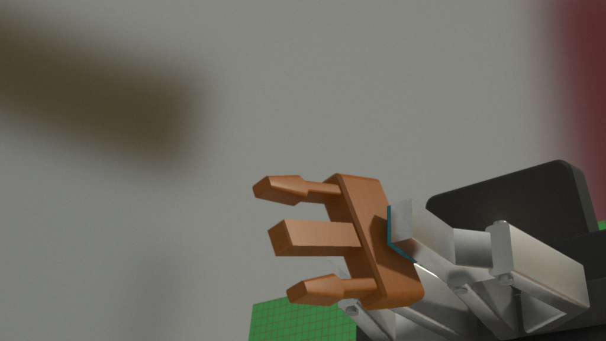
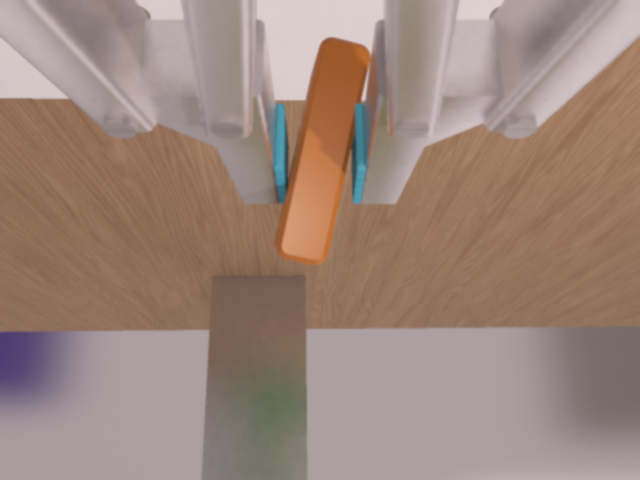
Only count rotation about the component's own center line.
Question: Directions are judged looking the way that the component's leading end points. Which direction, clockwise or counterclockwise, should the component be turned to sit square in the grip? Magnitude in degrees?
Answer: 12.3° counterclockwise
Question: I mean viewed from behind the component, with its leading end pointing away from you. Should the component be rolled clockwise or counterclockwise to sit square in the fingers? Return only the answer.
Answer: Counterclockwise
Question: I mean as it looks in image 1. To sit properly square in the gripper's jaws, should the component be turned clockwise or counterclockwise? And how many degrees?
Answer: 12.3° clockwise
